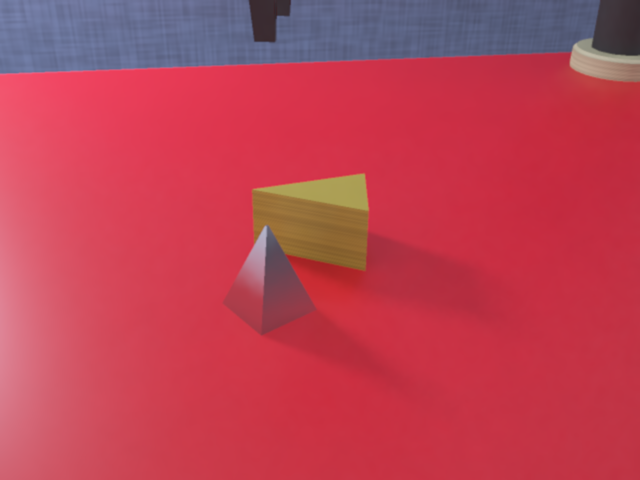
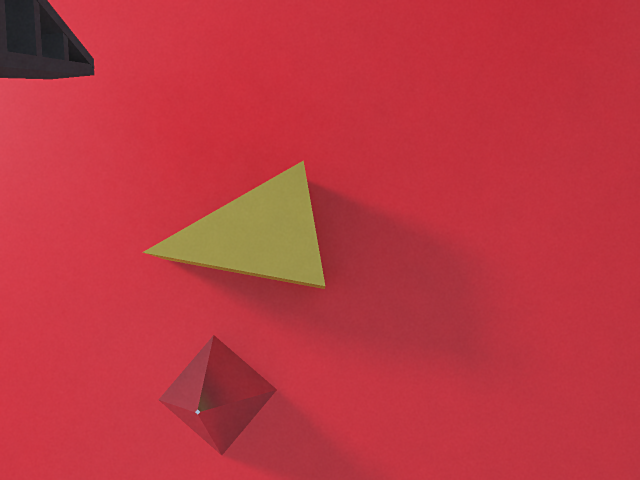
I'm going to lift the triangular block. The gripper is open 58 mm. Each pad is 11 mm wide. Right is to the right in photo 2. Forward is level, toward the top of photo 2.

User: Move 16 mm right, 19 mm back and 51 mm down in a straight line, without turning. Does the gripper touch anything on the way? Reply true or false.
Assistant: false
